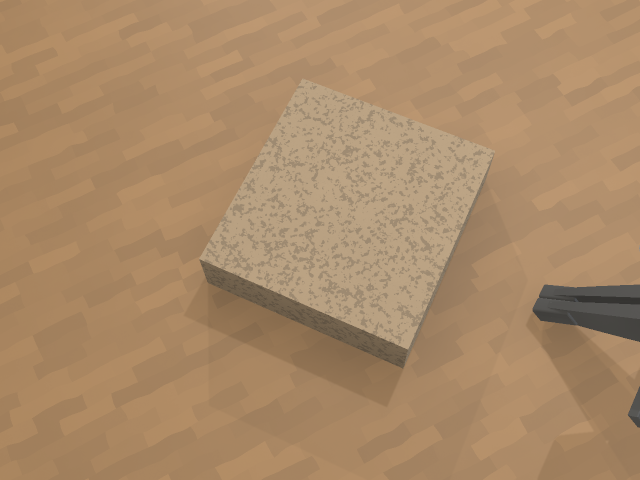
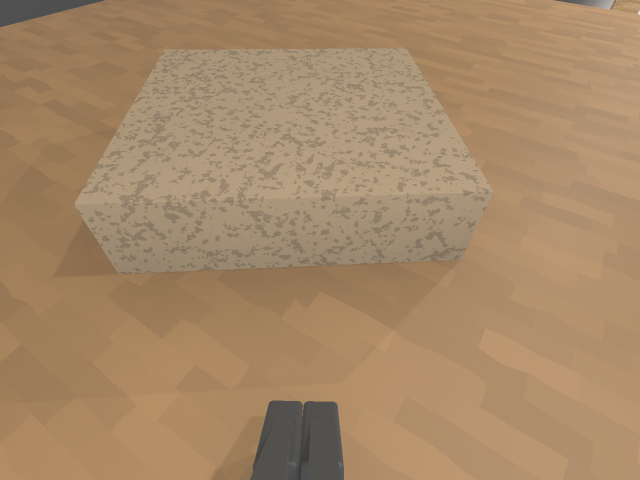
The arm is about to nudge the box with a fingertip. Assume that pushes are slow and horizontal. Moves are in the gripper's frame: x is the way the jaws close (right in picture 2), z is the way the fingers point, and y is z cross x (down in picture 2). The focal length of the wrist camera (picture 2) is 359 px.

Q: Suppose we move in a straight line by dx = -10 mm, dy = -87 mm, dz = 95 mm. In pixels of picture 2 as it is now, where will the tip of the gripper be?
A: (295, 164)

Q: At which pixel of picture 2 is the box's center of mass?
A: (290, 139)

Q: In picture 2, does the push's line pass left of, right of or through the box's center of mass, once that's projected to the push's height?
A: Through it

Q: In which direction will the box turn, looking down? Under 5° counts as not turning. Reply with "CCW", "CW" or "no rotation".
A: no rotation
